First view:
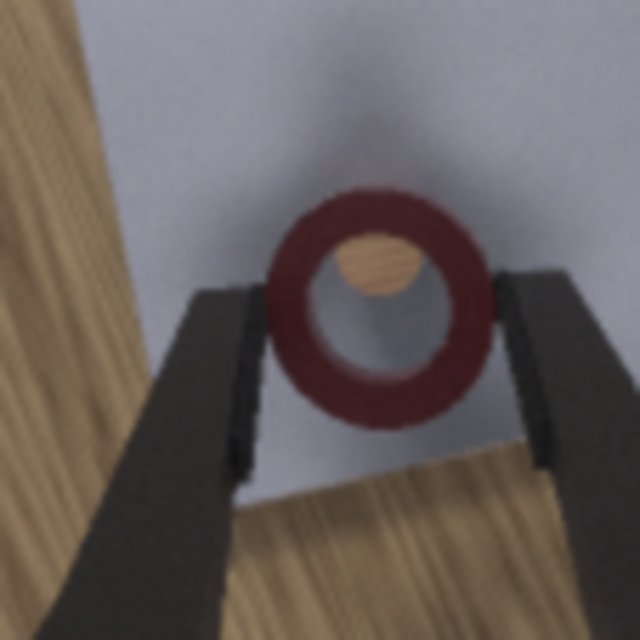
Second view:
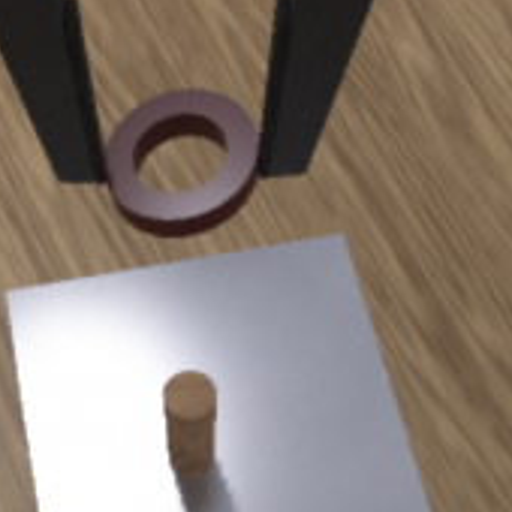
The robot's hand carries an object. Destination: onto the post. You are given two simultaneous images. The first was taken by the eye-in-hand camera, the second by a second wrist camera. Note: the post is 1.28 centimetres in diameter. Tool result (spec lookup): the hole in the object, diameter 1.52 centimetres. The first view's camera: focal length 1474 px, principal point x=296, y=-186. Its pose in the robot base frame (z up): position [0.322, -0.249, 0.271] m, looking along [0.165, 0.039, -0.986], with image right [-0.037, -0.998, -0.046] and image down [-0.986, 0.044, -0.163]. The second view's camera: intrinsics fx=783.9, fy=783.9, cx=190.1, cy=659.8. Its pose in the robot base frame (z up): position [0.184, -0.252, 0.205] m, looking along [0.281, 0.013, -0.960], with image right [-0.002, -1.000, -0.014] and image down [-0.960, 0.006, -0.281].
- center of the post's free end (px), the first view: x=379, y=249
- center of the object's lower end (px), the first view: x=383, y=300
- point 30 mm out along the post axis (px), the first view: x=381, y=280
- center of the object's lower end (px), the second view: x=183, y=174
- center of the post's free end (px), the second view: x=189, y=393
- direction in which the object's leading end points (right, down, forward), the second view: [0.14, 0.23, 0.96]
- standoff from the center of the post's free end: 56.4 mm
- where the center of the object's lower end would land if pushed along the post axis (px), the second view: x=188, y=387
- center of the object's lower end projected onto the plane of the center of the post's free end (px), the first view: x=378, y=237
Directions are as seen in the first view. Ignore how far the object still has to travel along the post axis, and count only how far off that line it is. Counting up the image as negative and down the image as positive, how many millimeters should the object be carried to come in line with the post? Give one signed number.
+1.7 mm
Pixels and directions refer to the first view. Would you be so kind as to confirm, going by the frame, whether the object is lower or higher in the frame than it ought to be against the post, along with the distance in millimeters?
Higher, 1.7 mm
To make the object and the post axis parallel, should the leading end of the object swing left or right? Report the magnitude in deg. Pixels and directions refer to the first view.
7° left
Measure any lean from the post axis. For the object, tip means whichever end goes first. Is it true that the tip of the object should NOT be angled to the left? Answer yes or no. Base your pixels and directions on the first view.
no
